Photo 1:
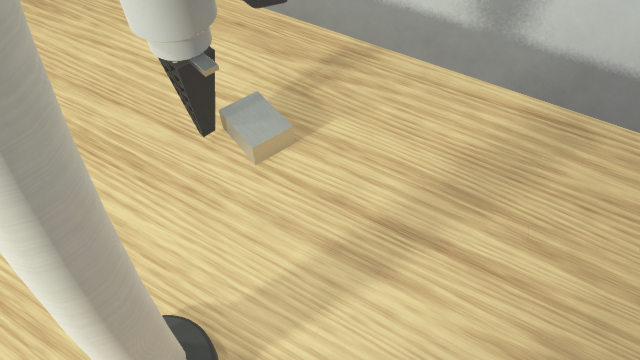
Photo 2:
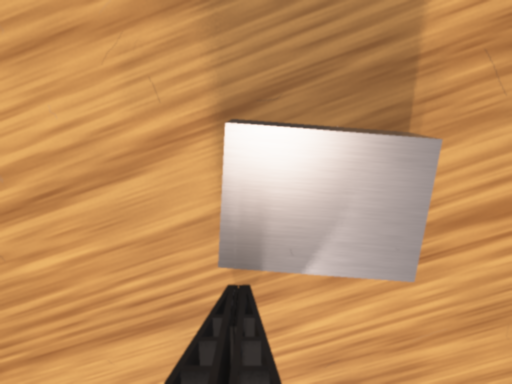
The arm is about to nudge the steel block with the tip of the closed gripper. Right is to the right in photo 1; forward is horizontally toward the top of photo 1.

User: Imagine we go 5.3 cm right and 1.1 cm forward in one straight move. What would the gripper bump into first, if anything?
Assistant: The steel block
